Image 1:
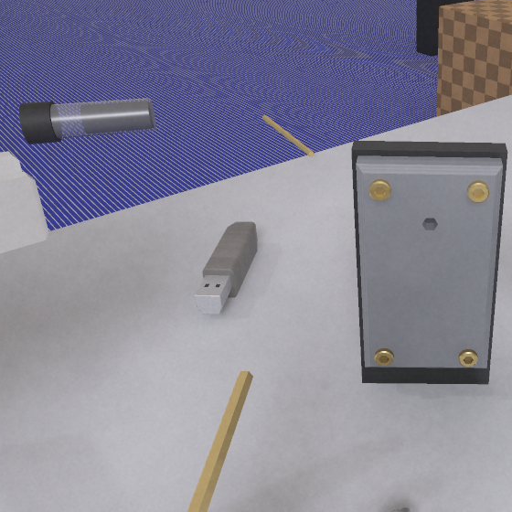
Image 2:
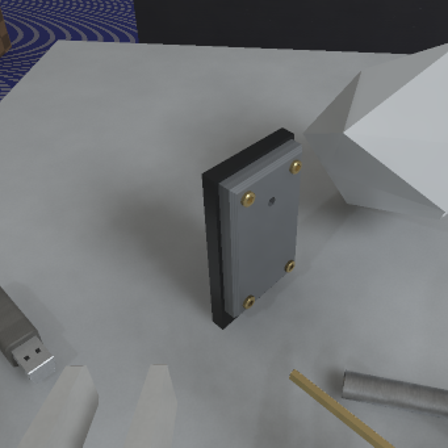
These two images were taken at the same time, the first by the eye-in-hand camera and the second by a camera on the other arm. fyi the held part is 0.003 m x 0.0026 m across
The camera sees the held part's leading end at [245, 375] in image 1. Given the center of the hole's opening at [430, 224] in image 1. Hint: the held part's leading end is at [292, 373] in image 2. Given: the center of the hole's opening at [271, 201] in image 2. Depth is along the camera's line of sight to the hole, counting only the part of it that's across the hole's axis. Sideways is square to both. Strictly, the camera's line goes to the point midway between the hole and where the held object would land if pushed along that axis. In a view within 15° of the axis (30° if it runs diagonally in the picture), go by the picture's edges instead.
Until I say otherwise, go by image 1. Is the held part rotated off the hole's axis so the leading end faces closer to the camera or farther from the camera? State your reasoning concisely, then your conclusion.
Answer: If it were straight, the held part would be seen about 44° from end-on
It's seen about 42° from end-on
Its tail end leans 44 - 42 = 2° closer to the camera, so its leading end points farther from the camera
Final answer: farther
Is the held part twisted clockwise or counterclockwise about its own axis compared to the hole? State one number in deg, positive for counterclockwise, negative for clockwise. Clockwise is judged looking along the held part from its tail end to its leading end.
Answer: +2
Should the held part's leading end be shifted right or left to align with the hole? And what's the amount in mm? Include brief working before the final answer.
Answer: Leading end at [245, 375], hole at [430, 224]
Gap along the axis ≈ 40.3 mm
Pushed straight in, it lands at [284, 264]
Its miss has a component of 135.5 px left
Scale that way ≈ 4.19 px/mm
Offset = 135.5 / 4.19 = 32.3 mm
Final answer: 32.3 mm right
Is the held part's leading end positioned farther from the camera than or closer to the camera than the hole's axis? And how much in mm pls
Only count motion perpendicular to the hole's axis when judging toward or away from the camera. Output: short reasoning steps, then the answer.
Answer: Image 1: leading end at [245, 375], hole at [430, 224]
Image 2: leading end at [292, 373], hole at [271, 201]
Let g be the gap along the axis, d the offset away from image 1's camera, and s the offset to the right in image 1
s ≈ -32.3 mm
In image 1 it looks 28.9 mm out along the axis: 0.48 g + 0.86 d + 0.19 s = 28.9
In image 2 it looks 28.0 mm out along the axis: 0.87 g + 0.31 d + 0.39 s = 28.0
Solving: g = 40.1 mm, d = 18.3 mm
Final answer: 18.3 mm farther
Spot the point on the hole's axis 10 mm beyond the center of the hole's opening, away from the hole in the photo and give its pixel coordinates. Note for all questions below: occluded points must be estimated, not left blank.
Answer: [430, 245]
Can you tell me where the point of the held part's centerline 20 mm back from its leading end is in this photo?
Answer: [217, 454]
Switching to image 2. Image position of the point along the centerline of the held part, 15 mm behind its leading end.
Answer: [338, 410]
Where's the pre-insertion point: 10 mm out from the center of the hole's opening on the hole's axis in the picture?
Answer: [294, 215]
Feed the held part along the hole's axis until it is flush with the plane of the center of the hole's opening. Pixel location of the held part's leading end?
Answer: [189, 289]
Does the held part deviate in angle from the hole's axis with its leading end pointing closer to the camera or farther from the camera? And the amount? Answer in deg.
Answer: 1° farther
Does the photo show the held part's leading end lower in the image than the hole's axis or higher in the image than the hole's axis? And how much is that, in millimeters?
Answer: 35.9 mm lower
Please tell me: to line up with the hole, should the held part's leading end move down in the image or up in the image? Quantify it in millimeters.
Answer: 35.9 mm up
